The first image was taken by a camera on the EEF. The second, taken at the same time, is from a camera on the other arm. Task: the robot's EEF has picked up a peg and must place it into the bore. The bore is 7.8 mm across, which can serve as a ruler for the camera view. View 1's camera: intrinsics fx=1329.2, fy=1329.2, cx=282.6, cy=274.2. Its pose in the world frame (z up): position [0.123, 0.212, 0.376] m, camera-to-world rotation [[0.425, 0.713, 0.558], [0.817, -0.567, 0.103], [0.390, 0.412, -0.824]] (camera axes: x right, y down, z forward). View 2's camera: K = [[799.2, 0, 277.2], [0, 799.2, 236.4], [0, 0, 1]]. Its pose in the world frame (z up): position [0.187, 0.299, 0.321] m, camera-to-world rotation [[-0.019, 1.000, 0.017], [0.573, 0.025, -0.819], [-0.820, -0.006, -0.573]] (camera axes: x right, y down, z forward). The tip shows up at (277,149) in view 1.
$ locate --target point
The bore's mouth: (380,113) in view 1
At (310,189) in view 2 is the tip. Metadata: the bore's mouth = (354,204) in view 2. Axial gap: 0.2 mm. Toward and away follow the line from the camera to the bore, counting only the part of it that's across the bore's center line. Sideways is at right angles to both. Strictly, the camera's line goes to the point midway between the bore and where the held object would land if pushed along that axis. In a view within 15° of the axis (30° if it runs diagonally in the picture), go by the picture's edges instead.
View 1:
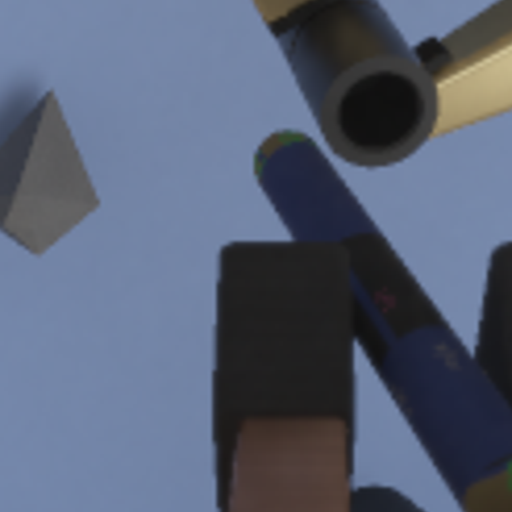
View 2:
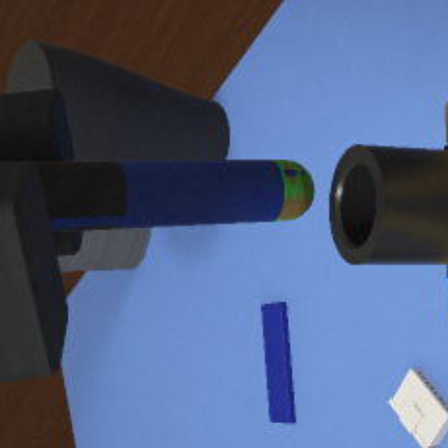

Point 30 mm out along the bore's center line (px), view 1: (480,286)
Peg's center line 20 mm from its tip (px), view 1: (352,260)
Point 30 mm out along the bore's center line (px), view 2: (25,195)
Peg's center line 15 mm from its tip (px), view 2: (177,193)
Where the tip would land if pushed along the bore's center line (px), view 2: (312,189)
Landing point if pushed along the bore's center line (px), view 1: (277,148)

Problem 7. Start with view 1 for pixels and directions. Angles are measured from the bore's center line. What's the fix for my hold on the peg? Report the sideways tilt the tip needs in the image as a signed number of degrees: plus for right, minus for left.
6°

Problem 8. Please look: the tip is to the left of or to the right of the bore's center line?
Left

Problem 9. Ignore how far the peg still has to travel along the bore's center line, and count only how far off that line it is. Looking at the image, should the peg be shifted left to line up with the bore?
No

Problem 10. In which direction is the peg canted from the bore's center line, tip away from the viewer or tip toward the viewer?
Toward

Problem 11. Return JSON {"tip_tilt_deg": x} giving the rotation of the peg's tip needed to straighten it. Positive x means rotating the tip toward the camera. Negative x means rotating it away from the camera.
{"tip_tilt_deg": -3}

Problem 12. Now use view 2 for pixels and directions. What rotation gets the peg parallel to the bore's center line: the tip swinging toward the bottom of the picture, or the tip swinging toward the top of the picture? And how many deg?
Down, 3°

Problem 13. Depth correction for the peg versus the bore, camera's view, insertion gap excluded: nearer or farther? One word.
nearer
